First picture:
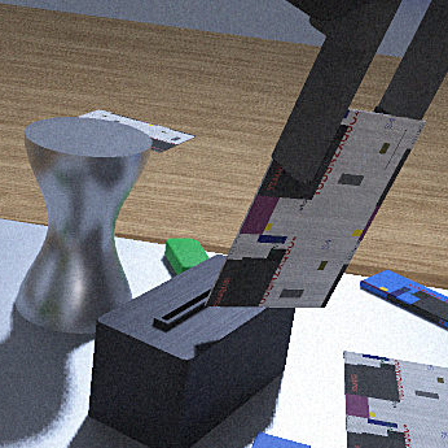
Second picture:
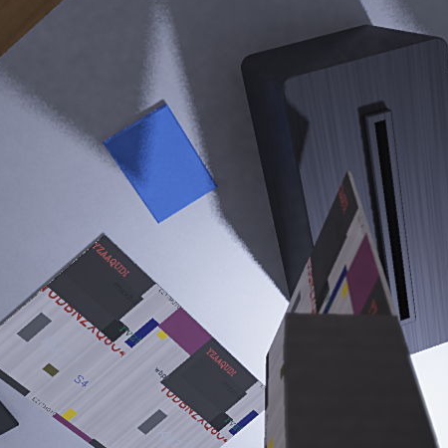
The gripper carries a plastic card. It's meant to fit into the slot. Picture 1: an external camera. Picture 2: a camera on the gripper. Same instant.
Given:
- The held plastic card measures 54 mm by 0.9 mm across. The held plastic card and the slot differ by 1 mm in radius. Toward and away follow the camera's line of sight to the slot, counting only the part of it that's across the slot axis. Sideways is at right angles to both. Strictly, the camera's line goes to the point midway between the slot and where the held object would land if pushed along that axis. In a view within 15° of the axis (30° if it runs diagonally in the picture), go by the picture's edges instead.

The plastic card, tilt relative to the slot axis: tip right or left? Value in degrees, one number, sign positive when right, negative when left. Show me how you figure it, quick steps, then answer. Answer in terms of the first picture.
Tip at [266, 306]
50 mm back along its center line: [321, 199]
If it were straight, that would be at [287, 181]
The difference has a component of 35.4 px right
At about 2.85 px/mm, that's 35.4 / 2.85 = 12.4 mm
Its tail end leans asin(12.4 / 50) = 14° that way, so its tip points left
Final answer: -14
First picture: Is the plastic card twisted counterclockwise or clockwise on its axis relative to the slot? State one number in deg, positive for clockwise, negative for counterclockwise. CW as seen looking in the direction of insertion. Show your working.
Across its tip, its midline runs from [207, 306] to [321, 307]
Matched to the slot, that would run from [230, 331] to [298, 284]
So it's rolled about 31° clockwise
Final answer: 31
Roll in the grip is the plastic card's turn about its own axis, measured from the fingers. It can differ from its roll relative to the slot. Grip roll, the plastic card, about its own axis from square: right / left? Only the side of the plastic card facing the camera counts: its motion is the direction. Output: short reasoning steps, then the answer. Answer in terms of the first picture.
Across its tip, its midline runs from [207, 306] to [321, 307]
Square in the fingers, that would run from [219, 321] to [309, 293]
So it's rolled about 19° left
Final answer: left
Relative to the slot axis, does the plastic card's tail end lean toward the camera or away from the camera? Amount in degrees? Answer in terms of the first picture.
toward, 9°
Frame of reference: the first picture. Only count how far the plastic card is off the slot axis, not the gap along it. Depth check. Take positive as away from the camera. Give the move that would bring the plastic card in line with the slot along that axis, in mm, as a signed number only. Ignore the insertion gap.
+10.2
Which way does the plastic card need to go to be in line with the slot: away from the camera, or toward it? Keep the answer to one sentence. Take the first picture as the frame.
It needs to go away from the camera.
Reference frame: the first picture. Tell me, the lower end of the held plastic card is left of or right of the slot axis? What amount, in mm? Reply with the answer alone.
right, 23.6 mm
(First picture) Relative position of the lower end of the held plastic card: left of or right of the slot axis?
right
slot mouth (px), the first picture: [205, 294]
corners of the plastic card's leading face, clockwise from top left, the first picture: [207, 305], [320, 306], [321, 308], [208, 306]
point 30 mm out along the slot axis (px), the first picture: [215, 223]
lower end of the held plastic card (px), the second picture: [305, 270]
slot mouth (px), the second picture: [393, 227]
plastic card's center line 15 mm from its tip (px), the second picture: [308, 302]
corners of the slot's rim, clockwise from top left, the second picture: [374, 122], [385, 119], [410, 317], [400, 321]
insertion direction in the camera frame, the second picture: [-0.26, -0.37, 0.89]
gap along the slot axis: 3.9 mm
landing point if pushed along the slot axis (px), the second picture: [300, 263]
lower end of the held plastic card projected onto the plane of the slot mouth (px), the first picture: [265, 316]
